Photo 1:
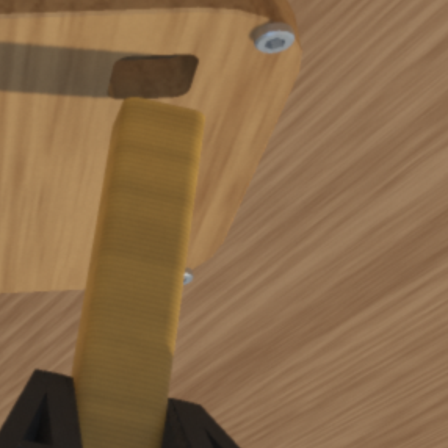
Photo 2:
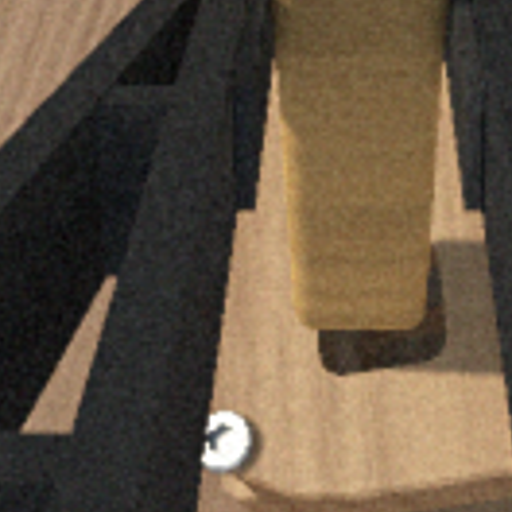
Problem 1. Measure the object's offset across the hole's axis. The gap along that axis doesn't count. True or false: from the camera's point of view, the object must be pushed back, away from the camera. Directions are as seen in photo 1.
False

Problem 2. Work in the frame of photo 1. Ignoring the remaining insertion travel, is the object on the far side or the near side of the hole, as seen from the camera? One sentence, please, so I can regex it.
It is on the far side.

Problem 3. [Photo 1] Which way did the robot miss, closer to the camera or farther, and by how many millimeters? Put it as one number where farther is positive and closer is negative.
+0.7 mm

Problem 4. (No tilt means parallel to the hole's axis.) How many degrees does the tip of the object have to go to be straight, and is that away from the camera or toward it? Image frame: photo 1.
3°, toward the camera

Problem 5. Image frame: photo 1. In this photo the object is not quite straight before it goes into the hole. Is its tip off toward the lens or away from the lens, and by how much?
Away from the lens, 3°

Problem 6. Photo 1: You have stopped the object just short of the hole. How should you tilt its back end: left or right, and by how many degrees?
Right, 14°

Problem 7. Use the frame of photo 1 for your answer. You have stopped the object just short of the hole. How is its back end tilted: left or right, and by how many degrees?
Left, 14°

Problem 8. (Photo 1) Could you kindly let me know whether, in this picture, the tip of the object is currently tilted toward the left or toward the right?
The tip is tilted toward the right.

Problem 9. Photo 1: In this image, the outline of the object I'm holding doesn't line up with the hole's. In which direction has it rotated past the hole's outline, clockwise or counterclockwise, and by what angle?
Clockwise, 4°.
